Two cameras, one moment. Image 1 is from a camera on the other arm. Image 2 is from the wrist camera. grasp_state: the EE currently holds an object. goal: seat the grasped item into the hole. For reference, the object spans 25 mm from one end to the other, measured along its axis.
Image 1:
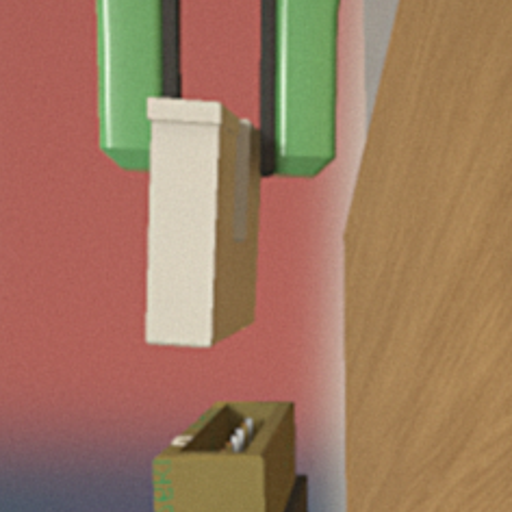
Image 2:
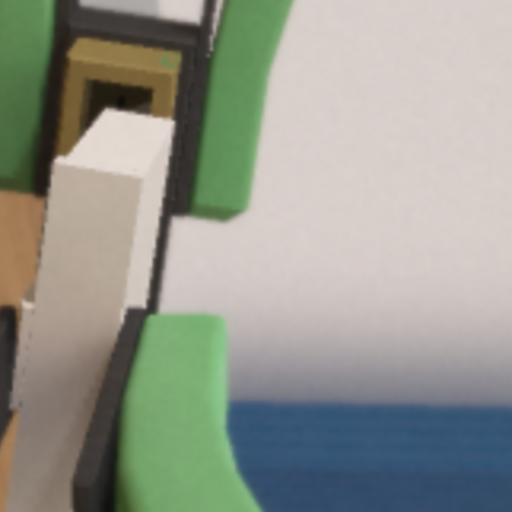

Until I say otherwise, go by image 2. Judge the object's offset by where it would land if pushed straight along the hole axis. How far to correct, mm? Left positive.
3 mm

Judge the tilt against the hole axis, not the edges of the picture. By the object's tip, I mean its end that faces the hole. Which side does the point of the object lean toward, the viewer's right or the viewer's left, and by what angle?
The viewer's right, 4°

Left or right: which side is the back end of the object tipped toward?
Left

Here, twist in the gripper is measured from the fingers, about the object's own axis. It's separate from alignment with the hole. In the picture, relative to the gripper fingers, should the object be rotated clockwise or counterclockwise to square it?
It should be rotated counterclockwise.

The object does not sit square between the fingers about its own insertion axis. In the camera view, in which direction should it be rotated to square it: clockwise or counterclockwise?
Counterclockwise

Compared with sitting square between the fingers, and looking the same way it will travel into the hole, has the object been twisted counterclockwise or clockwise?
clockwise
